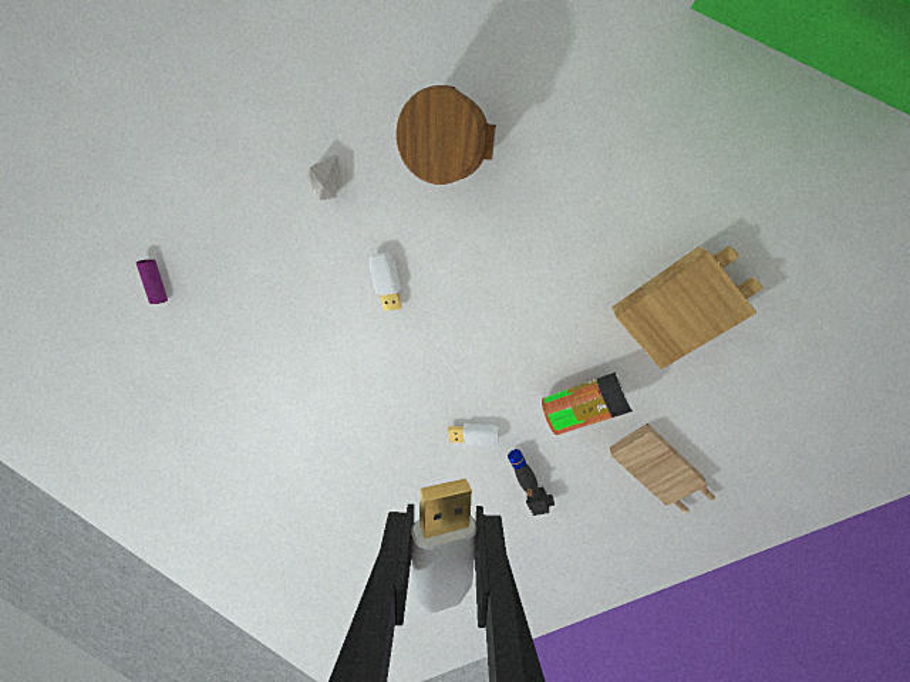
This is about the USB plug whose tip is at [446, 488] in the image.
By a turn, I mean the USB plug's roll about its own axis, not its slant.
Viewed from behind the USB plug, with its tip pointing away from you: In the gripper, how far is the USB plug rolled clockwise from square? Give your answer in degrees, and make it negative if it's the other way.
20
